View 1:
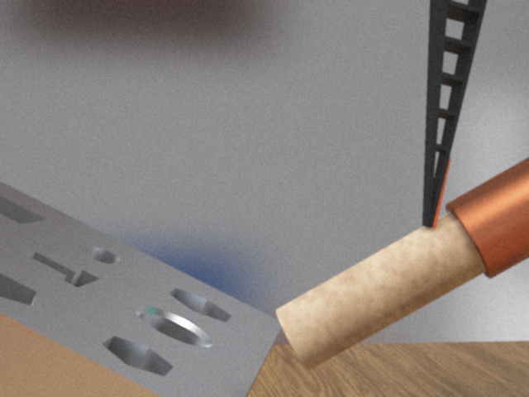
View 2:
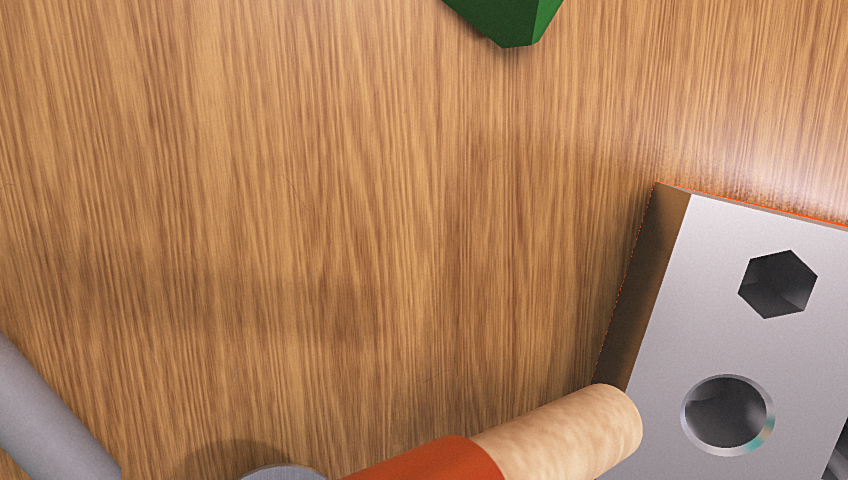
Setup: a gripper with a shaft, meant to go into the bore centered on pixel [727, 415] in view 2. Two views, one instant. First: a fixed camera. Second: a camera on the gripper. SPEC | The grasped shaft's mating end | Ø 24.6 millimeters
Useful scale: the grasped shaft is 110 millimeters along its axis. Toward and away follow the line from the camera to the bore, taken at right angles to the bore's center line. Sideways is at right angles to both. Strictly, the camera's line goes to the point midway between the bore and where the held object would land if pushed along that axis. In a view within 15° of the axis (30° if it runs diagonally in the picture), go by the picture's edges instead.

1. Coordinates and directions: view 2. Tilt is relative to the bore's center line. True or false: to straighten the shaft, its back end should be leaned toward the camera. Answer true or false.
false
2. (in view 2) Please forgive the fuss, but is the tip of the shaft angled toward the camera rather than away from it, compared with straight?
No
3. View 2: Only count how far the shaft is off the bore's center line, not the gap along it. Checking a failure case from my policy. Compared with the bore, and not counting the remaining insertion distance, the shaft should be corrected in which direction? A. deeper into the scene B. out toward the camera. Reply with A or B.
A
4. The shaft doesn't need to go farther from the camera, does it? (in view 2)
Yes, it does.
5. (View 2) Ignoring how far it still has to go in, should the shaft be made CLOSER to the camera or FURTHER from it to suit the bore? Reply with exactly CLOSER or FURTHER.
FURTHER
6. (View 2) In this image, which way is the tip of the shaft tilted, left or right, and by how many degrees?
Right, 27.6 degrees
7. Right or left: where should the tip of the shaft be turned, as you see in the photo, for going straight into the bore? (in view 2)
left
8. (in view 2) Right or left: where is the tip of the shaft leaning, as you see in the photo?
right
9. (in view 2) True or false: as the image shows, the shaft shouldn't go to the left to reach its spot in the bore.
True
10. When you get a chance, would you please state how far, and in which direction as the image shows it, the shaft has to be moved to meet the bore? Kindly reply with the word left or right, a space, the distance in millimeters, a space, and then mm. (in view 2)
right 36.1 mm
